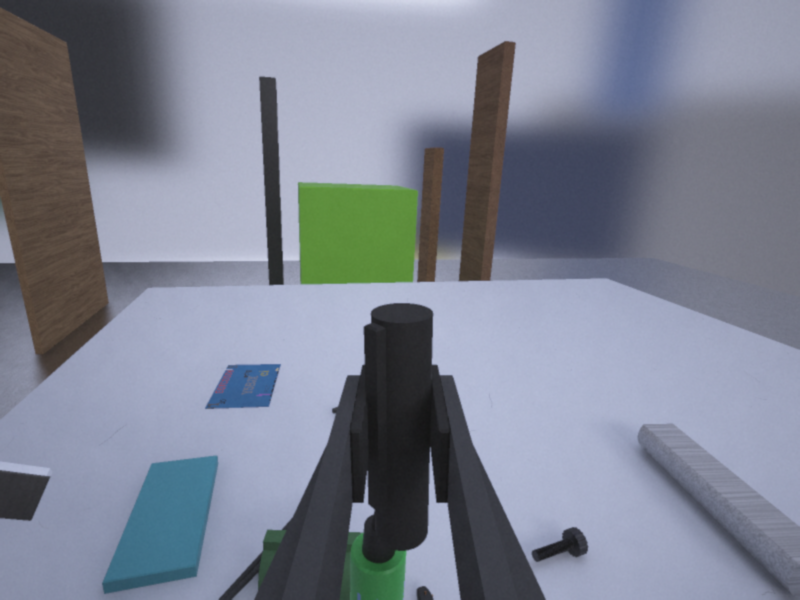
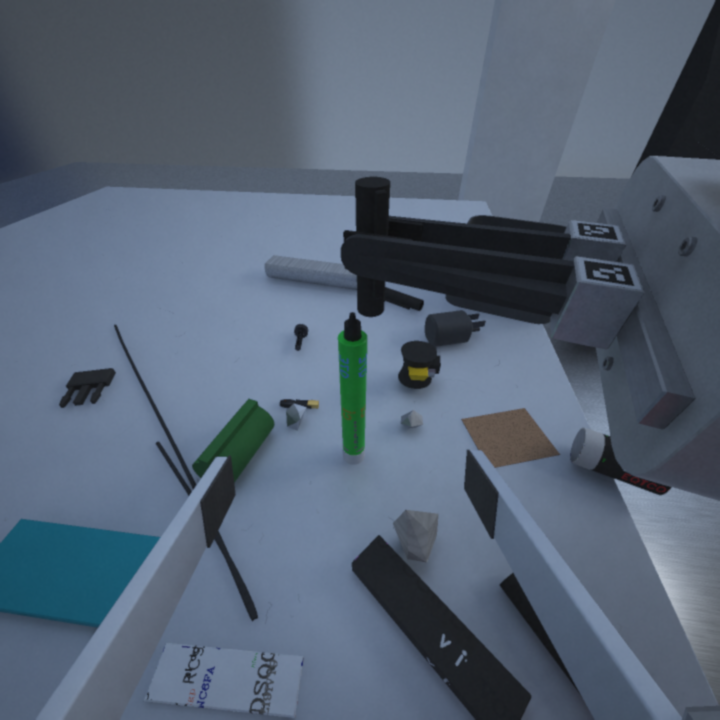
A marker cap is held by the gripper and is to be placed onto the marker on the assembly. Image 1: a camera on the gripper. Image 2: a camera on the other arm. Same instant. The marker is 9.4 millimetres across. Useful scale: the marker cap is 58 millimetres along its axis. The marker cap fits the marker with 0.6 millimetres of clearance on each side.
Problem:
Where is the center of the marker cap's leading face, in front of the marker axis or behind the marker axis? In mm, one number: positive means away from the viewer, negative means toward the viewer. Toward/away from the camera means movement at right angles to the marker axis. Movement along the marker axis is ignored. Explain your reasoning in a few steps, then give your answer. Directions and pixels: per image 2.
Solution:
Image 2: bottom at (370, 309), marker at (352, 313)
Image 1: bottom at (401, 529), marker at (380, 508)
Let g be the gap along the axis, d the offset away from image 2's camera, and s the offset to the right in image 2
s ≈ 8.9 mm
In image 2 it looks 1.9 mm out along the axis: 0.83 g + 0.55 d - 0.02 s = 1.9
In image 1 it looks 5.6 mm across the axis (right is positive): 0.94 d + 0.34 s = 5.6
Solving: g = 0.7 mm, d = 2.7 mm
So: +2.7
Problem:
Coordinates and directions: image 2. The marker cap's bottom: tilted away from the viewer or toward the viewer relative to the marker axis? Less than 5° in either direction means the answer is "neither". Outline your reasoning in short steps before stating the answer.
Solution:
If it were straight, the marker cap would be seen about 57° from end-on
It's seen about 55° from end-on
Its upper end leans 57 - 55 = 2° toward the viewer, so its bottom points away from the viewer
So: neither
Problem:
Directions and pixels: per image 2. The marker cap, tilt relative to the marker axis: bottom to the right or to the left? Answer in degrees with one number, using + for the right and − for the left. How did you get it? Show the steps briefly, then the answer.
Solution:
Bottom at (370, 309)
50 mm back along its center line: (372, 203)
If it were straight, that would be at (374, 201)
The difference has a component of 2.0 px to the left
At about 2.56 px/mm, that's 2.0 / 2.56 = 0.8 mm
Its upper end leans asin(0.8 / 50) = 1° that way, so its bottom points to the right
So: +1
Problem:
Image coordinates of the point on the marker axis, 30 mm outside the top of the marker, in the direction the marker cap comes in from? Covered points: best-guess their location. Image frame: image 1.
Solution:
(383, 410)
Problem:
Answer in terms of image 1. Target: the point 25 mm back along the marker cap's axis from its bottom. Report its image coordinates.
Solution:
(401, 444)
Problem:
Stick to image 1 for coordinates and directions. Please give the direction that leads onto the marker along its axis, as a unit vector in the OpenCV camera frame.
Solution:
[-0.04, 0.95, 0.29]
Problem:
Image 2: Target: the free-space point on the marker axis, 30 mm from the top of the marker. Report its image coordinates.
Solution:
(351, 254)
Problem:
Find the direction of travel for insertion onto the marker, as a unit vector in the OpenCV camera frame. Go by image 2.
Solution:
[0.00, 0.75, 0.66]
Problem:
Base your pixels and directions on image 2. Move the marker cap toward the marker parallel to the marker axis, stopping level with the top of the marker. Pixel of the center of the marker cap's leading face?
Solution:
(370, 310)
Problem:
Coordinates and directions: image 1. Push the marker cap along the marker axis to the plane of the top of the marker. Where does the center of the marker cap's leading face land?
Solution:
(401, 531)
